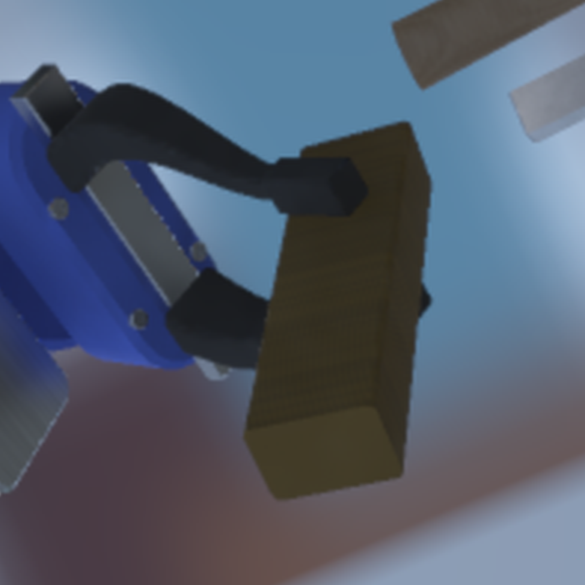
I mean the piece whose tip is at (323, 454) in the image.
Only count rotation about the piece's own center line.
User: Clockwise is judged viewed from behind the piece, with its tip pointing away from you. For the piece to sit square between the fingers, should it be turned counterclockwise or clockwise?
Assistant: Clockwise
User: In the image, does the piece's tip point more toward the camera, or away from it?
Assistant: Toward
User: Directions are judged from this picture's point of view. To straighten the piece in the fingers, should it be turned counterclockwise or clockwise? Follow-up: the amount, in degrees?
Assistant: Counterclockwise, 8°
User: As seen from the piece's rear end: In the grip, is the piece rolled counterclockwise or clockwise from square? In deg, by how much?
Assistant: Counterclockwise, 8°
